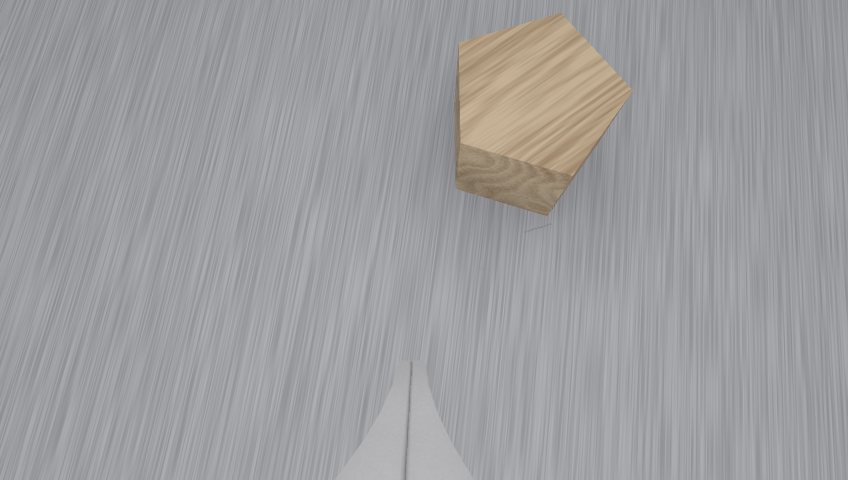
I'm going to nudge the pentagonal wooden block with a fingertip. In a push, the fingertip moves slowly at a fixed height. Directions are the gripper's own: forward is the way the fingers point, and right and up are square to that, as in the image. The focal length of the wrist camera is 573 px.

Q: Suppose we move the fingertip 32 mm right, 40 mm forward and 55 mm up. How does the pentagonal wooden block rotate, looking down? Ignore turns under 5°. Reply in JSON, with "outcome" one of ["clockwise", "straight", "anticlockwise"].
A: {"outcome": "straight"}

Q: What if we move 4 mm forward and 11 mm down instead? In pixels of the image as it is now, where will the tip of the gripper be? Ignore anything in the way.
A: (412, 391)
